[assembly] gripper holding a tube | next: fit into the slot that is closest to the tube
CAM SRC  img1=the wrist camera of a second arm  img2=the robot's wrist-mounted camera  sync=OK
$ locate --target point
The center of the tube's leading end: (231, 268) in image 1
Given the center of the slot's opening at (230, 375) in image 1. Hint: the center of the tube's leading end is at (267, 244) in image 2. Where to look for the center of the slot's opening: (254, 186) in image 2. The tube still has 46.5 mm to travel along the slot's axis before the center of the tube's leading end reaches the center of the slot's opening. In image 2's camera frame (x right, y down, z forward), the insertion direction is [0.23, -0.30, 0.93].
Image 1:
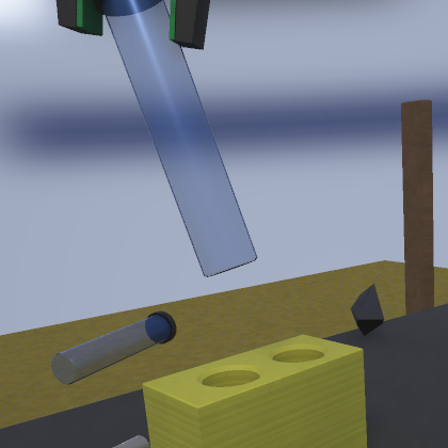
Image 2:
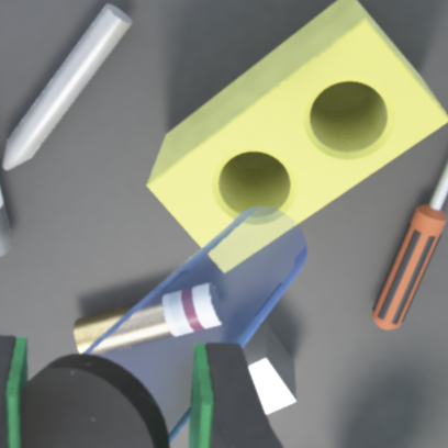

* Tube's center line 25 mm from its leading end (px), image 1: (210, 211)
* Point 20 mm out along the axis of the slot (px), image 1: (226, 330)
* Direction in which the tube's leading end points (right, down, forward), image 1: [0.32, 0.93, 0.16]
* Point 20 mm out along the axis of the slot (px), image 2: (252, 209)
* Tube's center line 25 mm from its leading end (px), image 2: (241, 272)
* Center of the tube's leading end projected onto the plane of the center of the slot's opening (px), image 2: (267, 186)
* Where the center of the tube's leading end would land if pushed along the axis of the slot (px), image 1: (241, 374)

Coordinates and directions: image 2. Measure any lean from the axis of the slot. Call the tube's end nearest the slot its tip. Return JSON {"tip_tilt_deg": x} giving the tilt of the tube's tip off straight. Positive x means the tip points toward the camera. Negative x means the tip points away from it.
{"tip_tilt_deg": -6}

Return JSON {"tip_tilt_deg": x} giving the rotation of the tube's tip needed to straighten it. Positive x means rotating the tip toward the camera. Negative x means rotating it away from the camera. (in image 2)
{"tip_tilt_deg": 6}

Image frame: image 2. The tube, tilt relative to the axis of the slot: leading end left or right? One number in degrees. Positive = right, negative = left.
16

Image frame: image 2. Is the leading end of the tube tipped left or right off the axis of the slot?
Right

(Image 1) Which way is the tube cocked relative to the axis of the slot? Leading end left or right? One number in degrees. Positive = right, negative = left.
15
